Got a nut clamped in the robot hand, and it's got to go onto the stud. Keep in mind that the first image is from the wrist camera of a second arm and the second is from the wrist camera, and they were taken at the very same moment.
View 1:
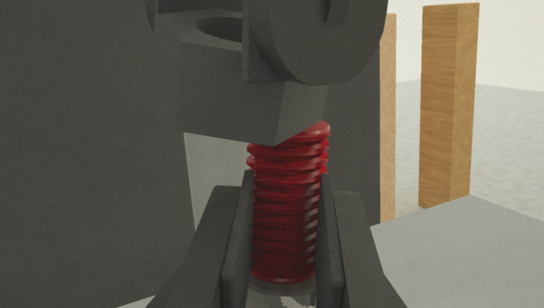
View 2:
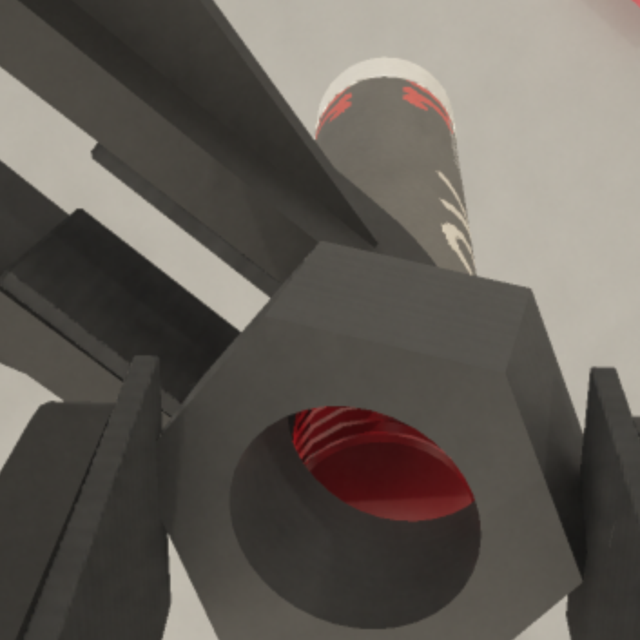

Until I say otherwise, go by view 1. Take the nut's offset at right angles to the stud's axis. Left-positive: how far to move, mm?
-9.4 mm
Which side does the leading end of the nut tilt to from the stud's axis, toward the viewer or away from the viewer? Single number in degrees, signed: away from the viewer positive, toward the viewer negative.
10
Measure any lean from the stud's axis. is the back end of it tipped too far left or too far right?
right
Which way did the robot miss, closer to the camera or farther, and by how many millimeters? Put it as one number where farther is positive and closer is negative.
-5.4 mm
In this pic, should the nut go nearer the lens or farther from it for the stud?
Farther
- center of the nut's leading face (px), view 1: (236, 108)
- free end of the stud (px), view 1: (288, 122)
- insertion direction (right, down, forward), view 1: [-0.04, 0.96, 0.29]
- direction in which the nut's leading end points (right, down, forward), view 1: [-0.15, 0.88, 0.45]
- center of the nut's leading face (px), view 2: (396, 423)
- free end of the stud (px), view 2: (381, 522)
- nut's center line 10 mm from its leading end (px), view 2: (365, 493)
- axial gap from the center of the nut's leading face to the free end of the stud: 3.5 mm
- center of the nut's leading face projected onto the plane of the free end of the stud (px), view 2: (395, 400)
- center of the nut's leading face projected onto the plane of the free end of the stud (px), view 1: (236, 128)
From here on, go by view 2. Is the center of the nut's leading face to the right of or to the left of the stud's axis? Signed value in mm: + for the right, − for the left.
1.1
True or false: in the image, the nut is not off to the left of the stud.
True
